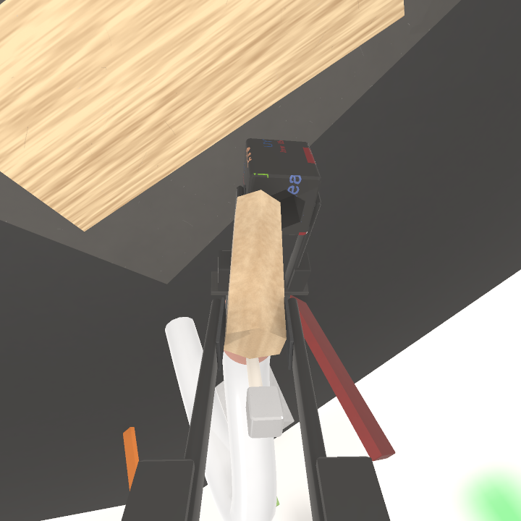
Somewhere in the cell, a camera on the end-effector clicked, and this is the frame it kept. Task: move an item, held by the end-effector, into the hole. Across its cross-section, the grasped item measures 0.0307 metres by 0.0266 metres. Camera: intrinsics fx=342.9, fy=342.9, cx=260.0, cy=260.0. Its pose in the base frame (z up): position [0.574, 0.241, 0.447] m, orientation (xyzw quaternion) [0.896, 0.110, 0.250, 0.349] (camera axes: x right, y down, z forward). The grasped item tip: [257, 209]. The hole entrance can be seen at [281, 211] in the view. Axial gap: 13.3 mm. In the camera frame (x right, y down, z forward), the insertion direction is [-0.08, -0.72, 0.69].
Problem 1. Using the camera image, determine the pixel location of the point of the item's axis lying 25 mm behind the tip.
[256, 237]
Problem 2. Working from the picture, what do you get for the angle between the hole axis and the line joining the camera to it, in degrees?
39 degrees
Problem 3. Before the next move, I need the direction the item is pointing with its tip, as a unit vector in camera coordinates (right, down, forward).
[0.01, -0.76, 0.65]
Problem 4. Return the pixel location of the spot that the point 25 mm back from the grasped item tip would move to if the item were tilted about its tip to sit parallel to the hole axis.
[260, 236]
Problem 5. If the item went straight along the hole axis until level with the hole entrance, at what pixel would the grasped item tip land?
[255, 196]
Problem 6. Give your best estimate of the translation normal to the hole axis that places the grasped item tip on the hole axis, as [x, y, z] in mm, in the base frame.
[20.7, -6.0, 5.3]
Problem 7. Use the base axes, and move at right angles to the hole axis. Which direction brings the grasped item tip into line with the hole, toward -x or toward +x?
+x
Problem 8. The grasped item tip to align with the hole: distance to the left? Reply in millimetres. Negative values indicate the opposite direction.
-15
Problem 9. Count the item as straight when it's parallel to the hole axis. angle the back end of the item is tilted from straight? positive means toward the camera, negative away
-2°
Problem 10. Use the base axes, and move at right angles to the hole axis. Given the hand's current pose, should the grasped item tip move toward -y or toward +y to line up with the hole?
-y
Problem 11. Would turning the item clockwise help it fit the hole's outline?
No.
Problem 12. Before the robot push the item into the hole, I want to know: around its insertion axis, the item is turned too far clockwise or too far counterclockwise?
Too far clockwise
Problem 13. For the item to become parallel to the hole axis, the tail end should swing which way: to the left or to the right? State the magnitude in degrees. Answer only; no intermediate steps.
Right, 6 degrees
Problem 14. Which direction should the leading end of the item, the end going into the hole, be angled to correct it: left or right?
left
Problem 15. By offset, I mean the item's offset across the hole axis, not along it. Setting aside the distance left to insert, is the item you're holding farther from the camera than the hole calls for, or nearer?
Nearer
